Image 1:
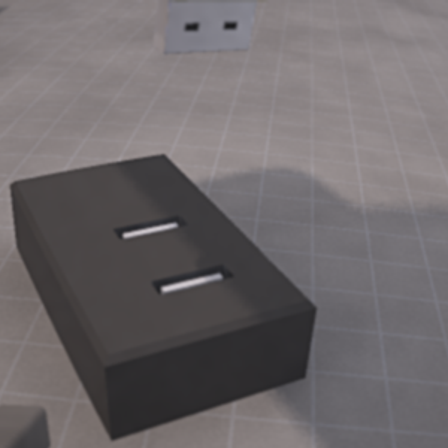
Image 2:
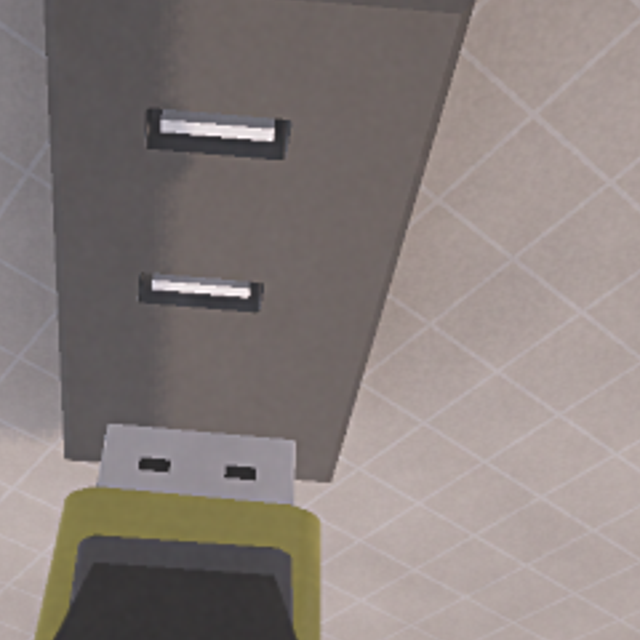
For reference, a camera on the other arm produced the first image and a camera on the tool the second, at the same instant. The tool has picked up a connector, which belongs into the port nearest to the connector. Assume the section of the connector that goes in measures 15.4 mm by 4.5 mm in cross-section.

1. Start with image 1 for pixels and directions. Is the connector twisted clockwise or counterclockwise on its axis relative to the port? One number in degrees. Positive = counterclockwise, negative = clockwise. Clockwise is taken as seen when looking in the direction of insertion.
+2
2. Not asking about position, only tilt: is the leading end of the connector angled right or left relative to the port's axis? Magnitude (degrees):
left, 3°
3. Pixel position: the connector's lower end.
[201, 48]
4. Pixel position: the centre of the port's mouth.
[192, 279]
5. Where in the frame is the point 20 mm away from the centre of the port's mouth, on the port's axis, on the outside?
[196, 185]
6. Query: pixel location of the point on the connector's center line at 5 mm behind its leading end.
[205, 19]
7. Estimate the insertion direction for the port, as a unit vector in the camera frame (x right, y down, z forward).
[-0.13, 0.76, 0.63]
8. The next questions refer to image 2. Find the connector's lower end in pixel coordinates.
[200, 449]
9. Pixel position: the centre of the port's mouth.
[216, 134]
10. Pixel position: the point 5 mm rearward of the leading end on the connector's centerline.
[195, 493]
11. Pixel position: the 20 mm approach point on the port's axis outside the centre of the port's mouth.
[209, 251]
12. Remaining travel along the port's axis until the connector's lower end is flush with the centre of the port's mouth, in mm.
45.0 mm
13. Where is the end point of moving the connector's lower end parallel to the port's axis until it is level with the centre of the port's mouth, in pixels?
[220, 140]
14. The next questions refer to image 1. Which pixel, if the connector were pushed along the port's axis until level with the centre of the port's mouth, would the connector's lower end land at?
[189, 277]
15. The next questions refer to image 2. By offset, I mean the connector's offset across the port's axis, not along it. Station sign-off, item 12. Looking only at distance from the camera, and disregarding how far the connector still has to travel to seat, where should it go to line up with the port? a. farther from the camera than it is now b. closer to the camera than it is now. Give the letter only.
b
